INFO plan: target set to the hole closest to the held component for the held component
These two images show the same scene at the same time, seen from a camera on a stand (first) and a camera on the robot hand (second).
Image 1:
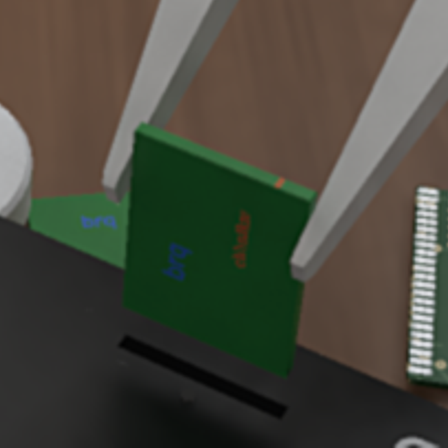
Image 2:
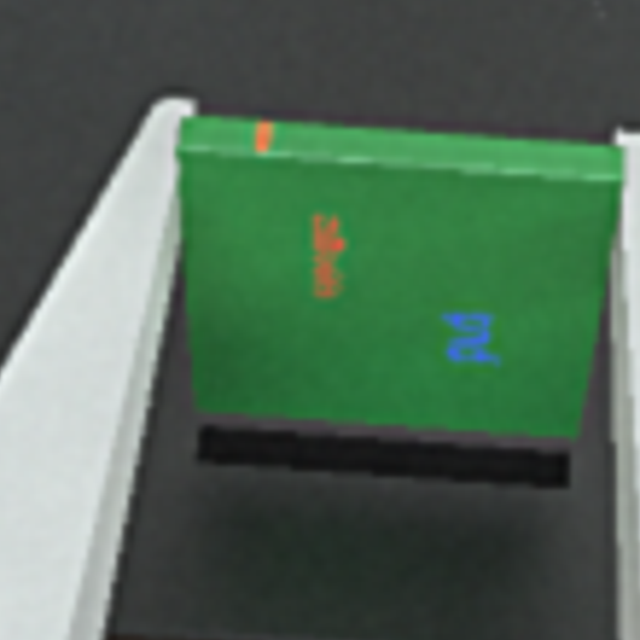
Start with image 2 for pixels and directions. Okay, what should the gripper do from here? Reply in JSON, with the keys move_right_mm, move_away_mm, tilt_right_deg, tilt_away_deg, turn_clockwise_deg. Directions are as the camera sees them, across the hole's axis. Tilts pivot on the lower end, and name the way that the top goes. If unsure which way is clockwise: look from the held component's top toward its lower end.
{"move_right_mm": 0.0, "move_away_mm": 0.2, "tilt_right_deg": 0, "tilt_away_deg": 0, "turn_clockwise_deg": 0}
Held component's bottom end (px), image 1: [206, 337]
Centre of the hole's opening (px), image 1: [201, 376]
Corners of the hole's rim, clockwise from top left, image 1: [125, 334], [289, 406], [280, 420], [116, 346]
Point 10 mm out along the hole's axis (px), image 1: [207, 325]
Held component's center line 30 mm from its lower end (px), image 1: [223, 172]
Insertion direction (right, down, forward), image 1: [-0.04, 0.80, 0.60]
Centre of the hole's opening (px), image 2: [383, 457]
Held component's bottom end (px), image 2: [387, 409]
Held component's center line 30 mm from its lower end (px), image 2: [400, 165]
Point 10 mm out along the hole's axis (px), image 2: [387, 388]
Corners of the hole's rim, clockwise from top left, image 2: [199, 424], [570, 451], [569, 490], [194, 462]
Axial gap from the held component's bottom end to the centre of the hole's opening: 0.7 cm
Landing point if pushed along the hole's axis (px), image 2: [384, 459]
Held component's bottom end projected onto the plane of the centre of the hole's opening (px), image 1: [202, 375]
